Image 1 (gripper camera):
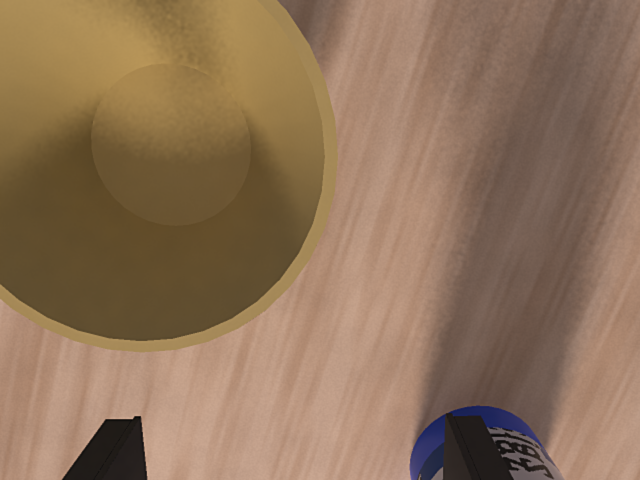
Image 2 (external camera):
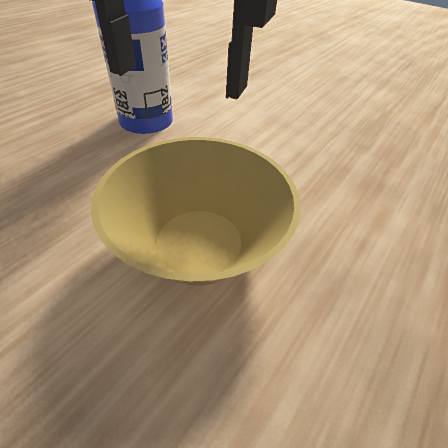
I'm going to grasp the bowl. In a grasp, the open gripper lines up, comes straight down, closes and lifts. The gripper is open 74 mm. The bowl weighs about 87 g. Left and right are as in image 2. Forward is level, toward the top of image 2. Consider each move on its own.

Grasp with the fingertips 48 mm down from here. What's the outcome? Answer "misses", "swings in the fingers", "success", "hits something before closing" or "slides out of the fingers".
misses

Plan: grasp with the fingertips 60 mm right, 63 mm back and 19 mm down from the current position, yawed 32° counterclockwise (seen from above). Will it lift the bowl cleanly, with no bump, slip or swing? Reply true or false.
false

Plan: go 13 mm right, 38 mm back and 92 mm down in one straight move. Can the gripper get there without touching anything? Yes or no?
No

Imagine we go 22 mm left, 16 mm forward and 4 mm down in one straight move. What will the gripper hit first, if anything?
Nothing

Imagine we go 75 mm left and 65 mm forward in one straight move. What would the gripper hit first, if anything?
The bottle
